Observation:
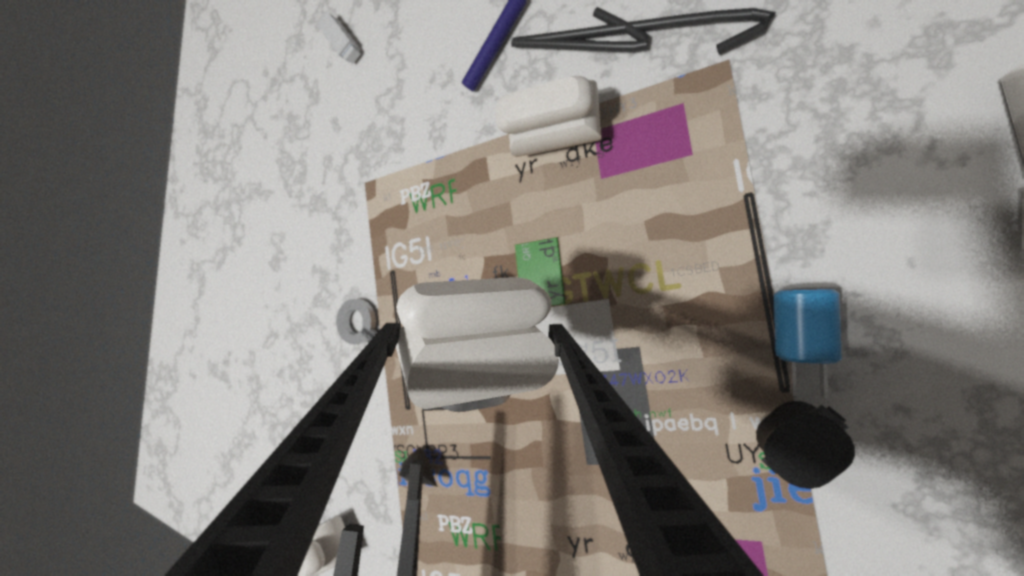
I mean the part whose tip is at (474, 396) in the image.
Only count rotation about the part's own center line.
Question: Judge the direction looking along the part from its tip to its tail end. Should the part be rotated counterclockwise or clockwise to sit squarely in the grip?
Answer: Counterclockwise
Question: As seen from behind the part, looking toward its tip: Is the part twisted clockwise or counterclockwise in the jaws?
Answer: Counterclockwise
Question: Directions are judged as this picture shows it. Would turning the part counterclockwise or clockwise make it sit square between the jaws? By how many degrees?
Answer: 17° clockwise
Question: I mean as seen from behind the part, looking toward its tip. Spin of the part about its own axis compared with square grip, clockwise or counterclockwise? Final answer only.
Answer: Counterclockwise
